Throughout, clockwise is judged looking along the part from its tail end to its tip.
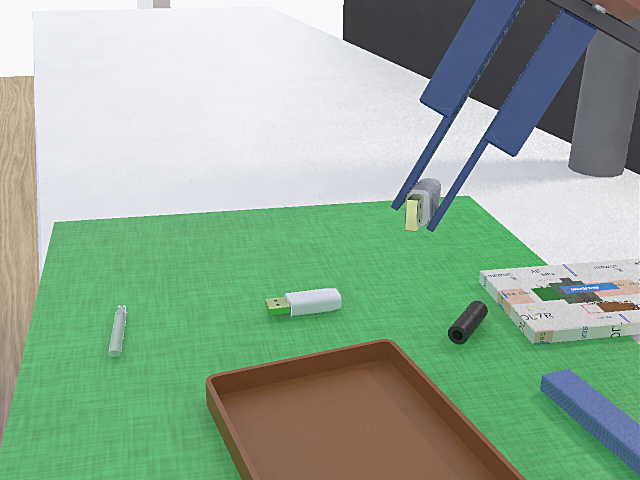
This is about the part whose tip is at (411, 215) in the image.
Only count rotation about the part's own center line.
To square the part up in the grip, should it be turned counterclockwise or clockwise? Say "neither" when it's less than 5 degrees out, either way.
Counterclockwise
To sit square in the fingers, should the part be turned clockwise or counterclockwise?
Counterclockwise
